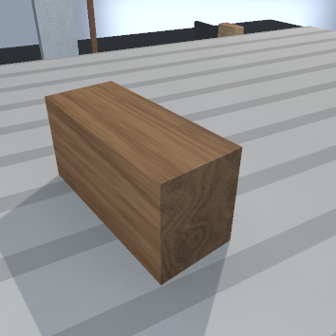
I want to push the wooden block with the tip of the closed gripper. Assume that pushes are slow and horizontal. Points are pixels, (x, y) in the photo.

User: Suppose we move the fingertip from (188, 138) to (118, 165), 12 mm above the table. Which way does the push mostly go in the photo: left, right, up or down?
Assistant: left

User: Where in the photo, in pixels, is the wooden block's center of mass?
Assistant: (131, 163)

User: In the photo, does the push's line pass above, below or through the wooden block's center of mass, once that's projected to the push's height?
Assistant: Above it

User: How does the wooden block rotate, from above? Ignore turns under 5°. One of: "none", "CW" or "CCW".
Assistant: CCW
